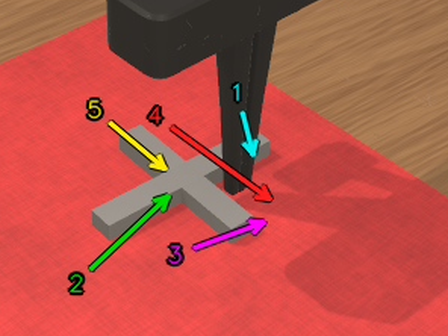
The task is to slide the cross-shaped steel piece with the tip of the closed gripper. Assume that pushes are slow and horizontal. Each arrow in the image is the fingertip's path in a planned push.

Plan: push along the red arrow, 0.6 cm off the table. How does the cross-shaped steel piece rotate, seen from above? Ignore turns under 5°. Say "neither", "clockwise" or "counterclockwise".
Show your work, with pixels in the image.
The push goes from (172, 128) to (269, 199).
In the image, it goes mostly right.
The center of mass is at (183, 181).
The push's line passes above the center of mass.
Pushing right, above the center of mass, turns it clockwise.
Answer: clockwise
